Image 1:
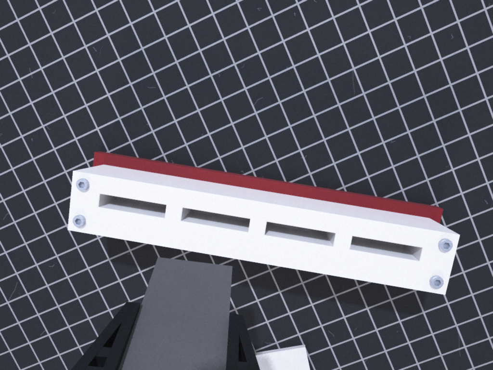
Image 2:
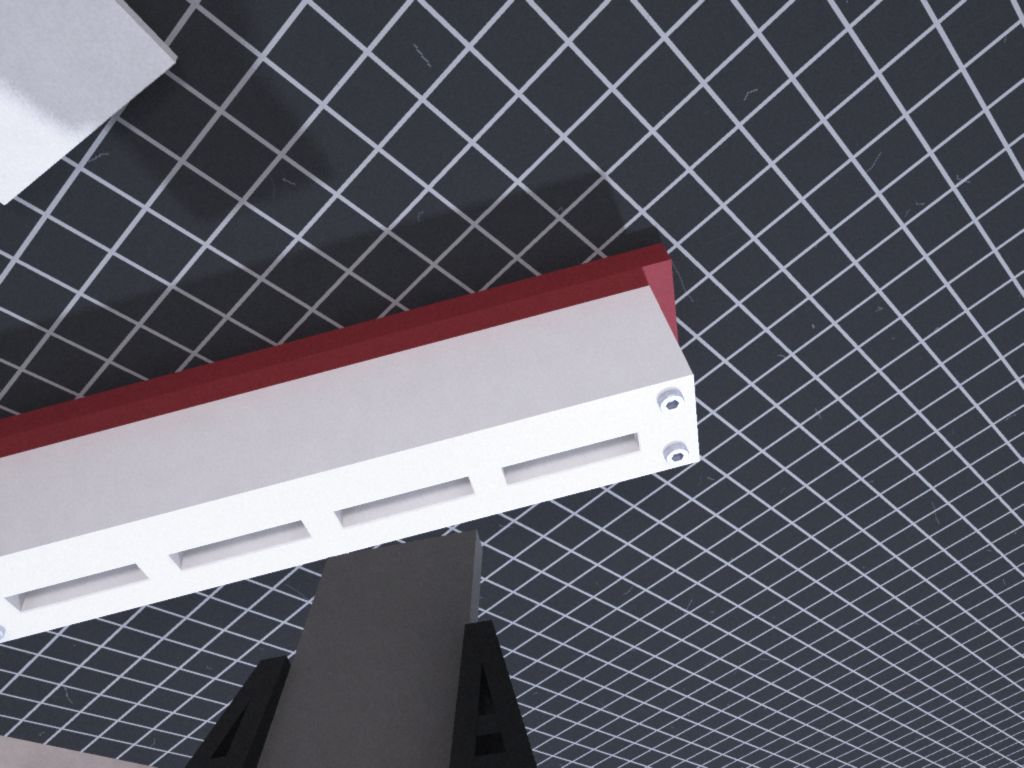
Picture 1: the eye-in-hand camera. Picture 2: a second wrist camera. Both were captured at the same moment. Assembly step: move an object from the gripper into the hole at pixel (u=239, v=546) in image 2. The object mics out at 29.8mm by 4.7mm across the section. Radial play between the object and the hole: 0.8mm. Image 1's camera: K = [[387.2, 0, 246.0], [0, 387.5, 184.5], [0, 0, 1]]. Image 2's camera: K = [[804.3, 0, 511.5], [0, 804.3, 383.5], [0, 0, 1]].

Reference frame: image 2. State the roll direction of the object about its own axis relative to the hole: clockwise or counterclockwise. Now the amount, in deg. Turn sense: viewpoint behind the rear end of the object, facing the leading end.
0 deg
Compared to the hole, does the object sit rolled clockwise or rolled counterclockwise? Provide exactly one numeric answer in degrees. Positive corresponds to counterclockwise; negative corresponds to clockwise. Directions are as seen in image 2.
0
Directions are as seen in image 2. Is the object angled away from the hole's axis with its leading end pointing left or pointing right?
right
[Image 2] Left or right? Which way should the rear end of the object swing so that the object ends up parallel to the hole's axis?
right
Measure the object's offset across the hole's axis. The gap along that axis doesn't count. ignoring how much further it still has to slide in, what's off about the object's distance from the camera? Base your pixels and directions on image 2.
it's too close
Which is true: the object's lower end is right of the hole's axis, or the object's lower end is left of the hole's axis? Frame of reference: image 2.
right
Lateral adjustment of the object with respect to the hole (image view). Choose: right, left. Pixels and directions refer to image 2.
Left
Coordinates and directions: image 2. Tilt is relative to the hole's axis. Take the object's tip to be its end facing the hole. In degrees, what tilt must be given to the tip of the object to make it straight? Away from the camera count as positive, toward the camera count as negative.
-14°
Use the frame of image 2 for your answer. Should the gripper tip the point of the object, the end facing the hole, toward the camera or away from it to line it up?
Toward the camera
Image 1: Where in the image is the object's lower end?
x=194, y=266
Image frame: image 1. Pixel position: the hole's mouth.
x=299, y=234
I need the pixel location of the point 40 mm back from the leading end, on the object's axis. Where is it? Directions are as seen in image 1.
x=178, y=347
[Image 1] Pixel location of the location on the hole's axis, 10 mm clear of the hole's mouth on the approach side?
x=301, y=240
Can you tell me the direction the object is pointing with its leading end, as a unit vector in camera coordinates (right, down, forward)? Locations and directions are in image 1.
[0.01, -0.44, 0.90]
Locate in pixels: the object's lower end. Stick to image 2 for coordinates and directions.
x=405, y=552
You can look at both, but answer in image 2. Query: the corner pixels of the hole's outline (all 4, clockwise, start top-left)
x=167, y=555, x=300, y=521, x=311, y=537, x=180, y=571
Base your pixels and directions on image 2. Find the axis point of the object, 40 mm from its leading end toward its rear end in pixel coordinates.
x=370, y=720
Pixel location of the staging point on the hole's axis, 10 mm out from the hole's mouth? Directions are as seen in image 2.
x=235, y=583
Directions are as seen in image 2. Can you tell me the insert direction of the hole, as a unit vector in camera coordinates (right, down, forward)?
[-0.16, -0.66, 0.74]
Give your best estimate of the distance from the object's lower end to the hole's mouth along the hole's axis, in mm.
24.2 mm
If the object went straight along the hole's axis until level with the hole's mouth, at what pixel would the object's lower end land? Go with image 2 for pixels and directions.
x=398, y=461
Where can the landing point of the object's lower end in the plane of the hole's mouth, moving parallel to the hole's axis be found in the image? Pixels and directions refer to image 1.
x=205, y=247
